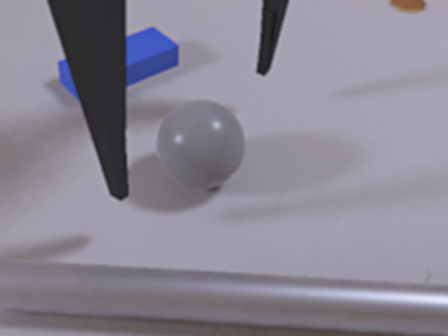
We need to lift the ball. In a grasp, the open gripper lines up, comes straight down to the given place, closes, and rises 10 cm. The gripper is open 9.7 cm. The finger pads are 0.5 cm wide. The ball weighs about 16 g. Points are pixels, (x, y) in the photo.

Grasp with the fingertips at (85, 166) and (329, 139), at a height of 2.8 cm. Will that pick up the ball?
No
